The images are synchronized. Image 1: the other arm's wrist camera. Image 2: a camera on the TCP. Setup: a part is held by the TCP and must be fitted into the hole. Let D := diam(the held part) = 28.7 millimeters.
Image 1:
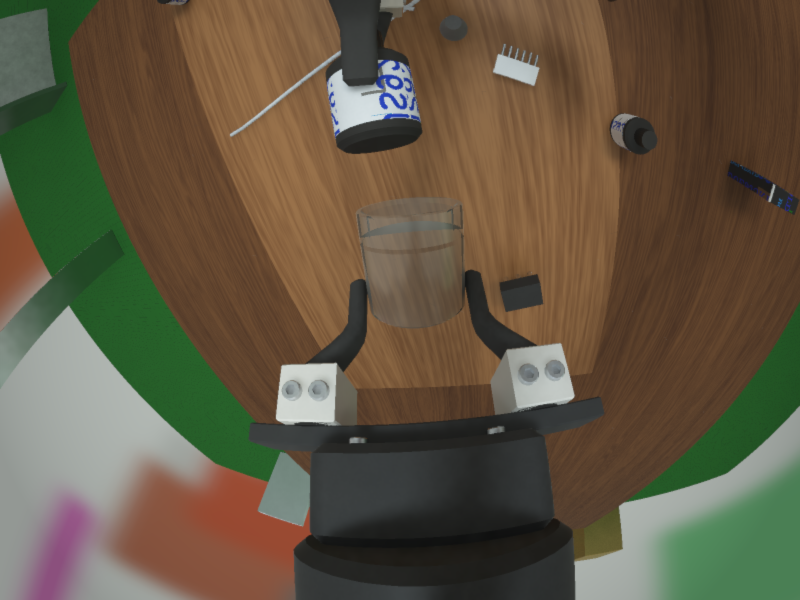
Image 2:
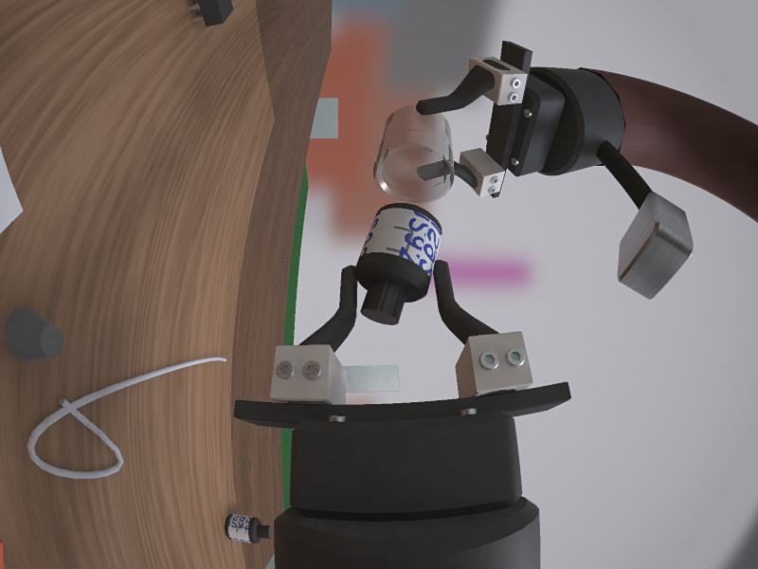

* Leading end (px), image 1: (380,144)
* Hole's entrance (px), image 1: (408,205)
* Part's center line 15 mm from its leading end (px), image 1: (373,104)
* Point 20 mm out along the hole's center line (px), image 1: (403,147)
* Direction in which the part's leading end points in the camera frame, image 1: [0.17, 0.94, 0.29]
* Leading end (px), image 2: (409,222)
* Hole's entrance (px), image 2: (413,176)
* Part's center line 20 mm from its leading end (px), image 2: (396,262)
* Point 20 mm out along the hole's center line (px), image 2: (410,207)
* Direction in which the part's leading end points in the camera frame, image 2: [0.30, -0.87, 0.39]
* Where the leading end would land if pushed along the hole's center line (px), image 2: (413,188)
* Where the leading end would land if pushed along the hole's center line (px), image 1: (387,207)
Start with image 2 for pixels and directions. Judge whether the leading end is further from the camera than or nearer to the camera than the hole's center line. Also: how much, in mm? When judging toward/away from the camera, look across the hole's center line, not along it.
7.3 mm further
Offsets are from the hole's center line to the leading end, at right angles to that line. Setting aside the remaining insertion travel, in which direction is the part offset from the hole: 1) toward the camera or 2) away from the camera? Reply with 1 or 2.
2
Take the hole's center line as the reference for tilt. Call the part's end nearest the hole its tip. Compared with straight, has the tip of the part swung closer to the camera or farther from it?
closer
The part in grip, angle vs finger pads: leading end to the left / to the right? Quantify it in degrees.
19 deg right
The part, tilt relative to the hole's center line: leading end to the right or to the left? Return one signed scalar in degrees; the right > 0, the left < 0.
+9
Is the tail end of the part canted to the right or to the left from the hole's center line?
Left
